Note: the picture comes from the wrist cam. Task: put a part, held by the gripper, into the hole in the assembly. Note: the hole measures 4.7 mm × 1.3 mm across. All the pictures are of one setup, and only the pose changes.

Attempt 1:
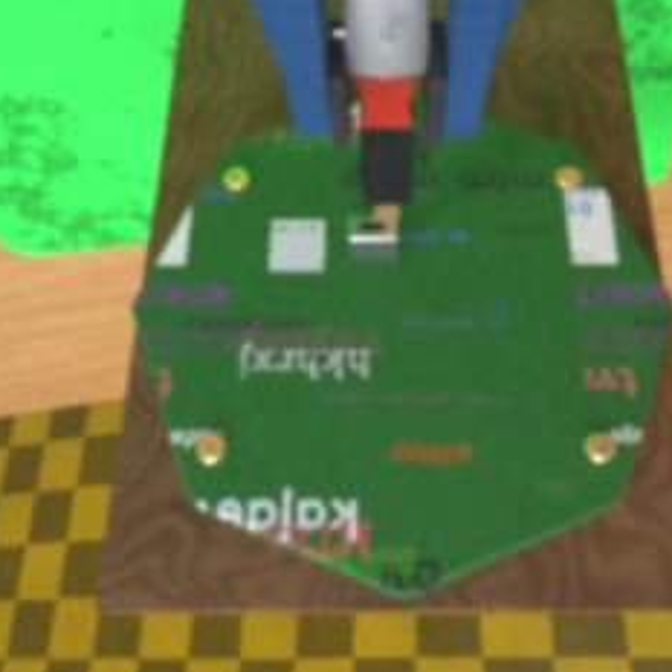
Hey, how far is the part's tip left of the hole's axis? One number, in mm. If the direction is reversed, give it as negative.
-2.5
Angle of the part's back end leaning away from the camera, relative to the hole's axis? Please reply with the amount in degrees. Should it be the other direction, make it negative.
0
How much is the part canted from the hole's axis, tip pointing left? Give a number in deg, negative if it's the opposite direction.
0
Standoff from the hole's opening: 0.2 mm

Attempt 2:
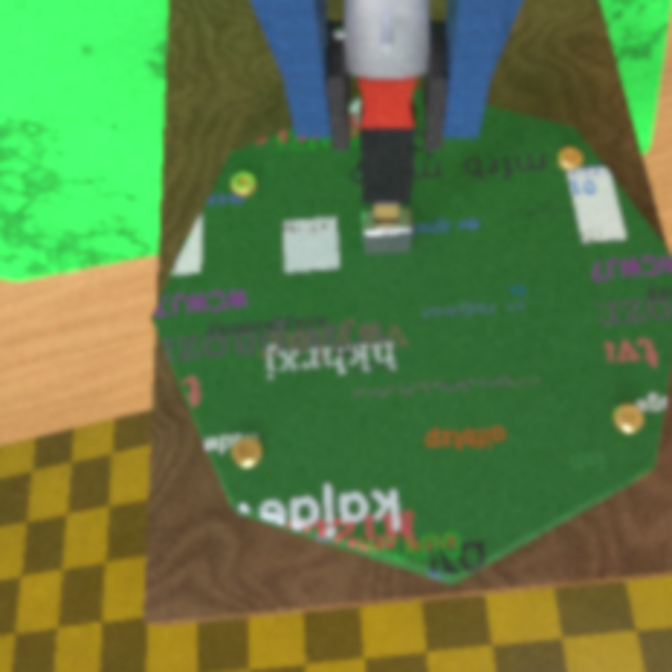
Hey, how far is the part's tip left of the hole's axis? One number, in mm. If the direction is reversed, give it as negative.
-0.1
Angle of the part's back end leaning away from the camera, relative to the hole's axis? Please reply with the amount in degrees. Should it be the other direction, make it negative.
-1
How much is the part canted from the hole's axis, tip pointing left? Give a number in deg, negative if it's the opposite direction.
0
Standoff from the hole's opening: 1.0 mm

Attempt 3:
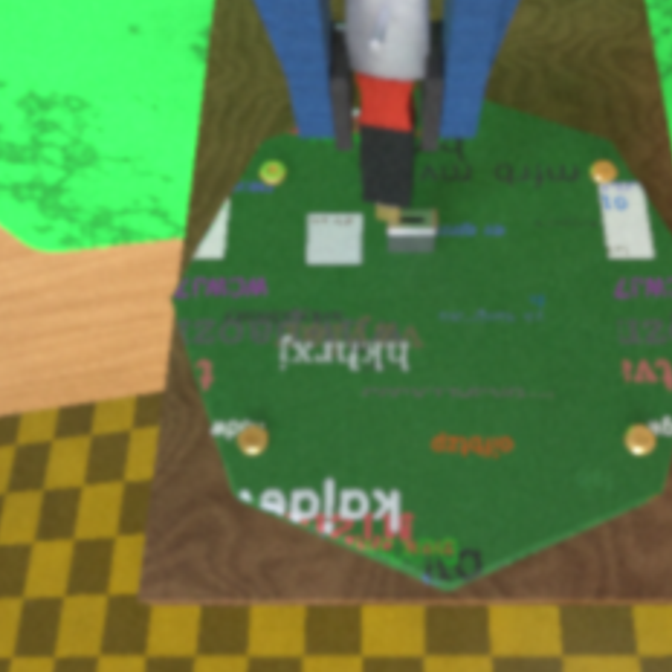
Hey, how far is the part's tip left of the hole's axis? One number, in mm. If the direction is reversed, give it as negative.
4.2
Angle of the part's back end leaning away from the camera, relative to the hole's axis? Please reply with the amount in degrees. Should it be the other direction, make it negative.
0
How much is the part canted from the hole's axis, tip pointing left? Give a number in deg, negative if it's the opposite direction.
0
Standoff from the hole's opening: 0.3 mm

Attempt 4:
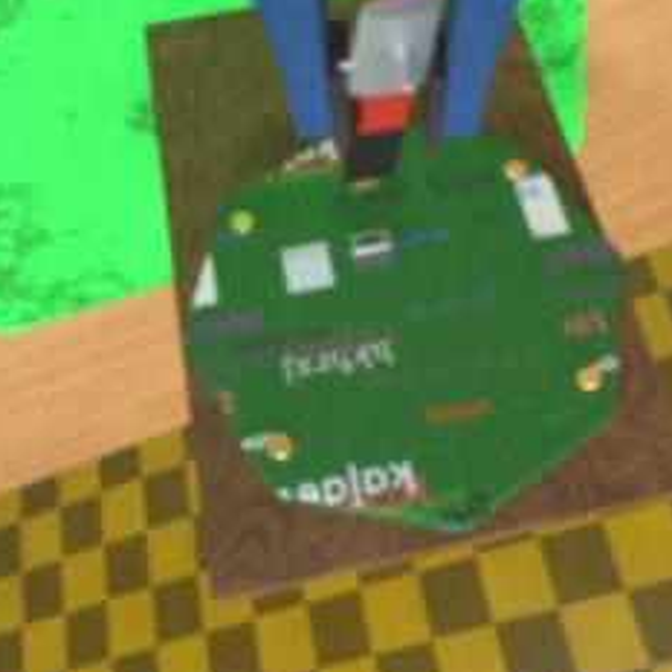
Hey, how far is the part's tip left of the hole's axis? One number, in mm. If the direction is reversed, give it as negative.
0.5
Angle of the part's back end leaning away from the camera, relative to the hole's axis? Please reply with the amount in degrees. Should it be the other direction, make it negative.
-14
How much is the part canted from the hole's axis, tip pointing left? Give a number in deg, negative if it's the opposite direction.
5
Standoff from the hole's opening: 26.1 mm

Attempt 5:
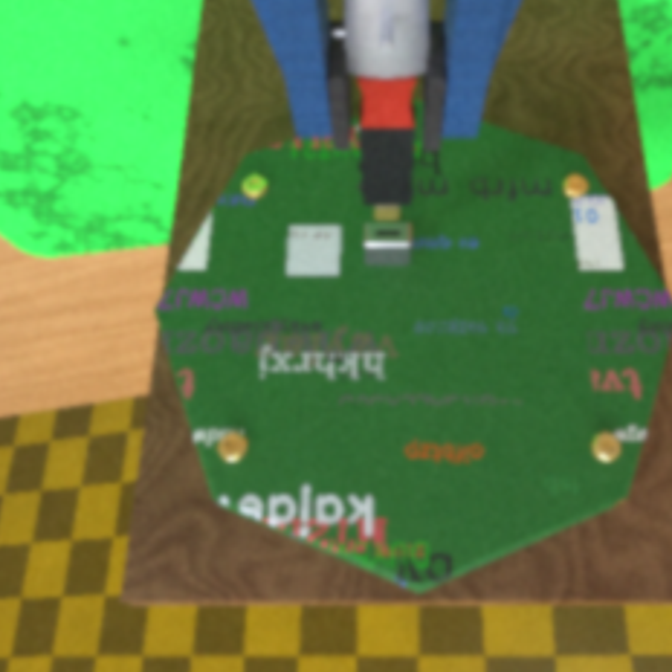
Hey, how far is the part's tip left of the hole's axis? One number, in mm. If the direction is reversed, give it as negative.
0.0
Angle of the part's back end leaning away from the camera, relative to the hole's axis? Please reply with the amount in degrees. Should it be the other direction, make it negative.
0
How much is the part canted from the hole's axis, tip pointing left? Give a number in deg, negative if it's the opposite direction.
0
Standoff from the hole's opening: 5.2 mm

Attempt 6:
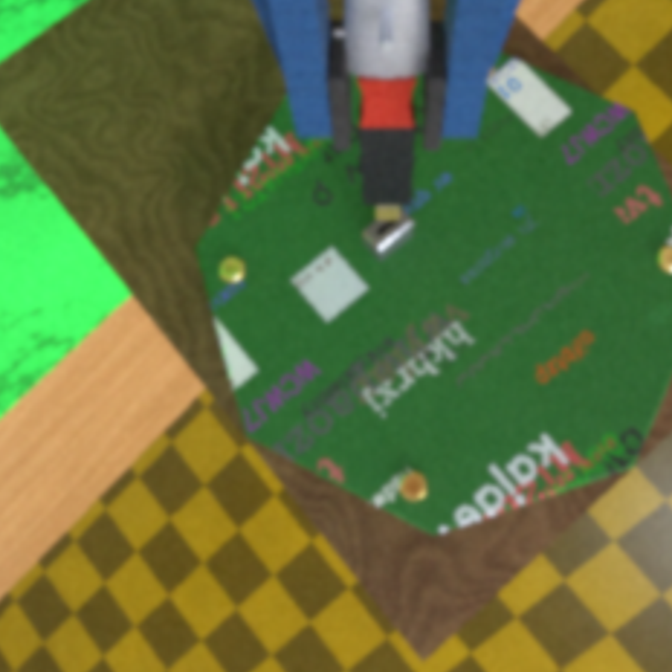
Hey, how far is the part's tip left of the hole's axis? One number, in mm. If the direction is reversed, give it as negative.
-0.2
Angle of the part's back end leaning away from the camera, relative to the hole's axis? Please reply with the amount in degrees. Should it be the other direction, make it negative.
11
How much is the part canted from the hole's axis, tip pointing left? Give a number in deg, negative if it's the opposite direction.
2
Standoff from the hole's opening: 3.8 mm
